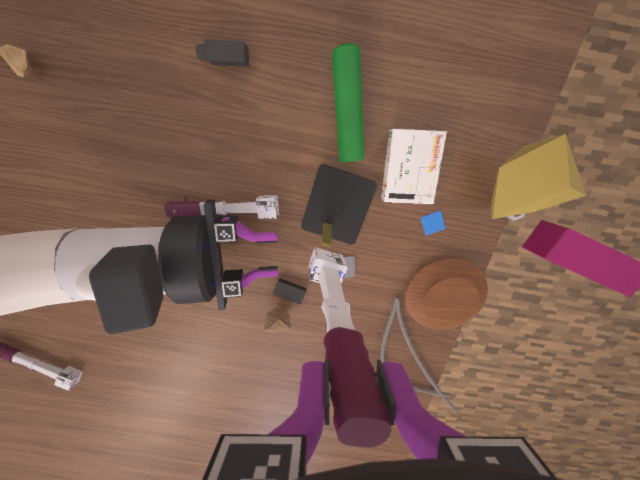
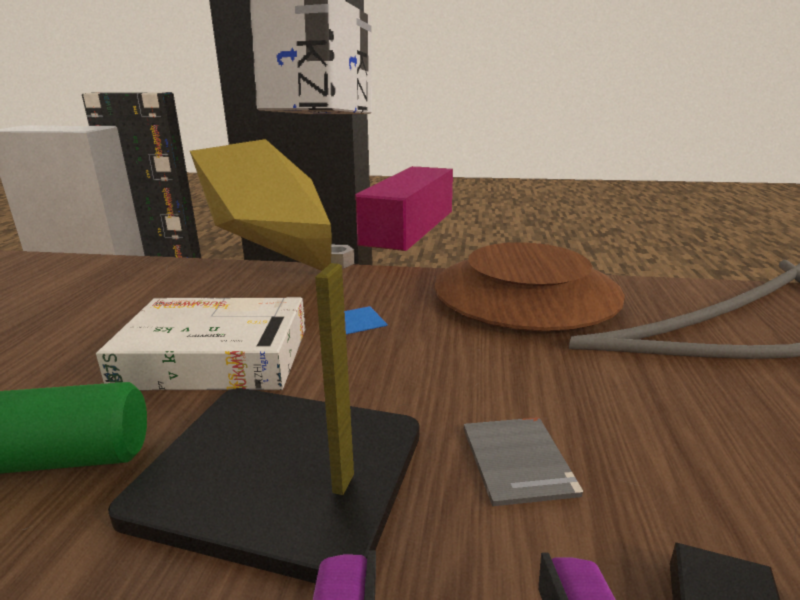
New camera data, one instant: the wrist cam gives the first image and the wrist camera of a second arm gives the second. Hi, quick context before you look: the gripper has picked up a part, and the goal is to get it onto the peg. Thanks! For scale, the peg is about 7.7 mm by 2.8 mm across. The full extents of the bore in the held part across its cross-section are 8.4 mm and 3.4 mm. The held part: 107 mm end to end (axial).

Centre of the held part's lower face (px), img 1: [325, 261]
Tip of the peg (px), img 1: [326, 244]
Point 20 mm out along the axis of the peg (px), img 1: [325, 254]
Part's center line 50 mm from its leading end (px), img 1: [335, 305]
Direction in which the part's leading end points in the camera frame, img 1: [-0.10, -0.34, 0.93]
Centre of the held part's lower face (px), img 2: [318, 112]
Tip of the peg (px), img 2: [328, 268]
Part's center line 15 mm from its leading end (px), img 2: [315, 23]
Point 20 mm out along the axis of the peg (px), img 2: [322, 172]
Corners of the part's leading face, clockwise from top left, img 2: [254, 110], [333, 109], [373, 114], [306, 113]
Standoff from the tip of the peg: 31 mm
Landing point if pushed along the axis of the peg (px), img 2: [328, 268]
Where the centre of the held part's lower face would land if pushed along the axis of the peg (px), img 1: [326, 244]

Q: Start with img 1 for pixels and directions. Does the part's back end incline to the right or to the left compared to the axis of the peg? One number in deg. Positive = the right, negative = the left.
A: 6.8

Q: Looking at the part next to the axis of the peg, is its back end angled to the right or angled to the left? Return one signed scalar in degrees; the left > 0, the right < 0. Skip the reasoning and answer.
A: -6.8

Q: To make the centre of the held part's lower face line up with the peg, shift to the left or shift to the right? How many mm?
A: 0 mm

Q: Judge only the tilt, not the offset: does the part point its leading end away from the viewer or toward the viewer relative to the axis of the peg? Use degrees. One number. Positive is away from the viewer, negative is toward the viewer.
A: -1.1

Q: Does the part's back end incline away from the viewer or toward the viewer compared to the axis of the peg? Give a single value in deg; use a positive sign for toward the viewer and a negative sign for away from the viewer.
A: -1.1

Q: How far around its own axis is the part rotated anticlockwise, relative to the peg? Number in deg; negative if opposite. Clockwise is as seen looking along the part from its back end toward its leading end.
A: -1.1

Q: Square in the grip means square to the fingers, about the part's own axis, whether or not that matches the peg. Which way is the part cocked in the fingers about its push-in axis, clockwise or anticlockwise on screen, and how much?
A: clockwise, 18.0°

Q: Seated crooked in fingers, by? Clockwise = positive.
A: +18.0°

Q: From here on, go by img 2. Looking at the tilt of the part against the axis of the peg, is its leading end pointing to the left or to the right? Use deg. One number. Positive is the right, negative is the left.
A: -2.1

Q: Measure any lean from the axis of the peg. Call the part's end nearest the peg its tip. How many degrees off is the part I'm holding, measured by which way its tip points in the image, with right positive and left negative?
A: -2.1°
